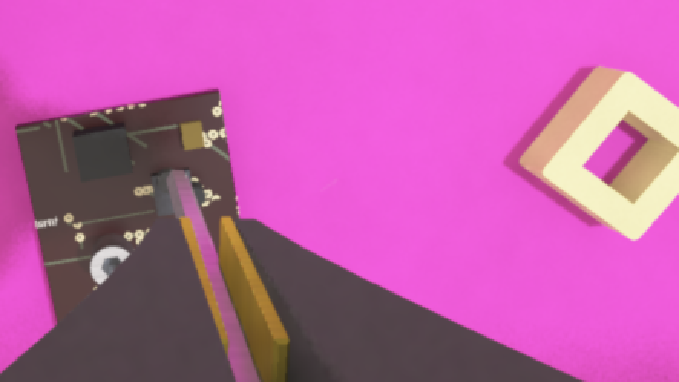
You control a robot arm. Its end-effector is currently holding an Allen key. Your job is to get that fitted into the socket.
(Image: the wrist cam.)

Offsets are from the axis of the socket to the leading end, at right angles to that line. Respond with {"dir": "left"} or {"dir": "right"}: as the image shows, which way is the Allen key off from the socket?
{"dir": "right"}
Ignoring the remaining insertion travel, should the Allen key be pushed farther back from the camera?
Yes.
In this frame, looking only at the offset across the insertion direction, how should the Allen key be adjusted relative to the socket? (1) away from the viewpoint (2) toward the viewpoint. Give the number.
1
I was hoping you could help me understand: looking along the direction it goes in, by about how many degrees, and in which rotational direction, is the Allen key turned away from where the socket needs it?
10° clockwise
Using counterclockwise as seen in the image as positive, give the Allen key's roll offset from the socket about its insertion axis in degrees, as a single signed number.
-10
